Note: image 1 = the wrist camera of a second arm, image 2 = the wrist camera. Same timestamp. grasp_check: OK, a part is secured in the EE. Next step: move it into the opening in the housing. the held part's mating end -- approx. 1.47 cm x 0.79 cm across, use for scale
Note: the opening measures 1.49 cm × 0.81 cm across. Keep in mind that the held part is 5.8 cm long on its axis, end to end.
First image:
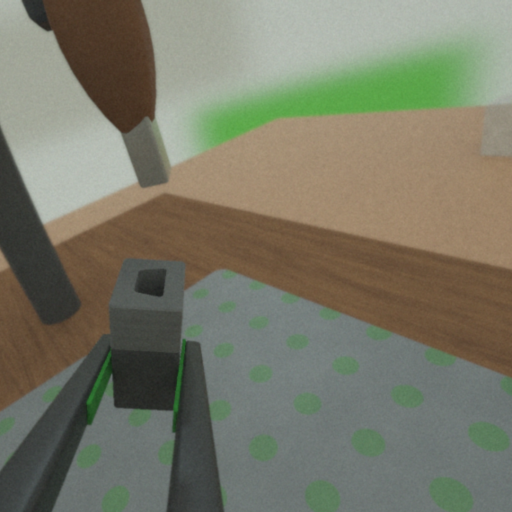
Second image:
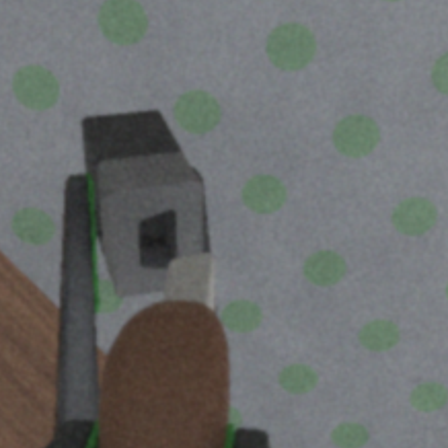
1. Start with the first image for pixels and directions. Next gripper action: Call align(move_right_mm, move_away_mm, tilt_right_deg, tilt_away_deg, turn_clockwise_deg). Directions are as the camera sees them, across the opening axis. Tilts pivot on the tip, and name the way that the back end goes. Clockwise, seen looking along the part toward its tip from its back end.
align(-1.1, -7.2, 20, -3, 1)

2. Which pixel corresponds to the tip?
x=156, y=178

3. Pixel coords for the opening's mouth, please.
x=150, y=281

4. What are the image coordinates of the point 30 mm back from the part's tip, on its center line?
x=113, y=52

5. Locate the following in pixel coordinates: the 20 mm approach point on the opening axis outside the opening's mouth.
x=151, y=214

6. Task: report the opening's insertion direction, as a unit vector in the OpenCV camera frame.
[-0.07, 0.86, 0.50]

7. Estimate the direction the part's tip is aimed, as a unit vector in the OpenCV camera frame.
[0.28, 0.84, 0.47]

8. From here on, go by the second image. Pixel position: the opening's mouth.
x=158, y=242

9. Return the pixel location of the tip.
x=192, y=285

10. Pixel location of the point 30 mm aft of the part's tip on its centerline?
x=172, y=397

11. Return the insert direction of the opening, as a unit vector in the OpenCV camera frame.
[-0.29, -0.52, 0.80]

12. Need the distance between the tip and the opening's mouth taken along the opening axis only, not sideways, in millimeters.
27 mm

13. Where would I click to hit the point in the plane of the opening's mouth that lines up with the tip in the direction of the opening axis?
x=159, y=211

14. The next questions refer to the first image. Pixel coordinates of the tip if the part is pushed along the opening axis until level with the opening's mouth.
x=154, y=268
